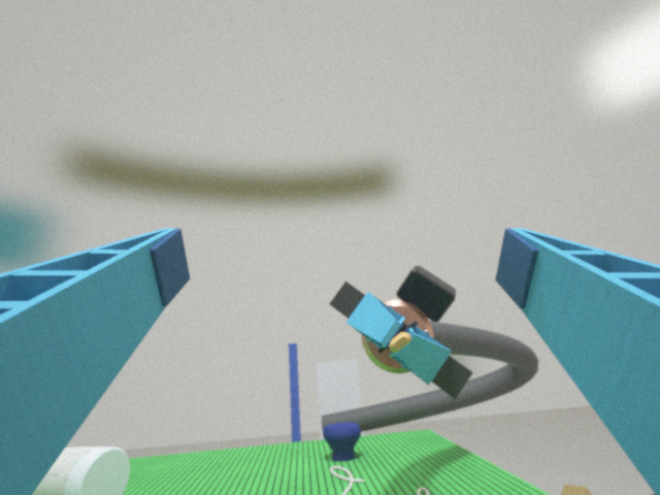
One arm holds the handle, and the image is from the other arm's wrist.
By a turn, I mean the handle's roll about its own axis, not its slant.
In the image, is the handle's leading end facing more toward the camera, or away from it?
toward
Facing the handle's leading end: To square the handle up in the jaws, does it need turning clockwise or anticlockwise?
anticlockwise
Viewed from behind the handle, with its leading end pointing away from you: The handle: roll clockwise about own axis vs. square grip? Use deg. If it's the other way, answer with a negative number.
-16.5
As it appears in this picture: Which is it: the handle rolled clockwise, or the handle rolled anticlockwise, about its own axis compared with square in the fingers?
clockwise
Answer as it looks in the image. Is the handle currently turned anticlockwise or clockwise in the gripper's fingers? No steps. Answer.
clockwise
